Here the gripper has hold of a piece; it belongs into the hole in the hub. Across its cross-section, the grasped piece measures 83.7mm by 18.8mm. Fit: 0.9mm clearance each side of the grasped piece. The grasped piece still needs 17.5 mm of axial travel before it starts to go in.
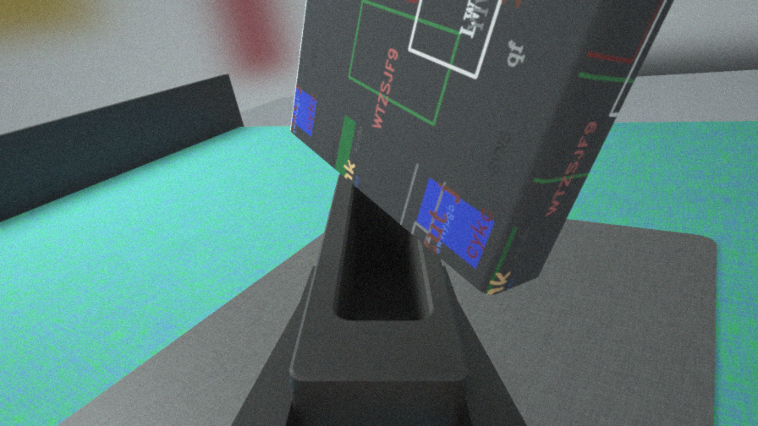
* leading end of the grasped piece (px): [391, 189]
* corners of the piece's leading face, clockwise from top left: [287, 130], [338, 128], [543, 276], [487, 299]
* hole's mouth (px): [381, 229]
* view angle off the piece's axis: 64.9°
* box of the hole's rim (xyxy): [334, 180, 431, 318]
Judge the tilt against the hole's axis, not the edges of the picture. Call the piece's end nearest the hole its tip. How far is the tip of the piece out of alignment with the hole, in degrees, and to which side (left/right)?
12.3 degrees, left
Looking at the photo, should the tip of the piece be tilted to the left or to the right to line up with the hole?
To the right.
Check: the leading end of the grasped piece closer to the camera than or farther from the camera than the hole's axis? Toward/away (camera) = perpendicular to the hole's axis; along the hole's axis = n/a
closer
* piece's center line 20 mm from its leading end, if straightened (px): [392, 113]
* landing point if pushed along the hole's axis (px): [391, 248]
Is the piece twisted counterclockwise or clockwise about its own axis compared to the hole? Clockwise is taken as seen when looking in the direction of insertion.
counterclockwise
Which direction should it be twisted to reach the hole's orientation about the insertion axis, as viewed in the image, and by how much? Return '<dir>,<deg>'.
clockwise,37.2
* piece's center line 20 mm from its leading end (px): [410, 116]
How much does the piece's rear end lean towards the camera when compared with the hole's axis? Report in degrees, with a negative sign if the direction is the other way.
+4.6
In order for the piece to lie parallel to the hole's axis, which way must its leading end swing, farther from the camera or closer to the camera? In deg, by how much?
4.6° closer
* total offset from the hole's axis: 12.2 mm
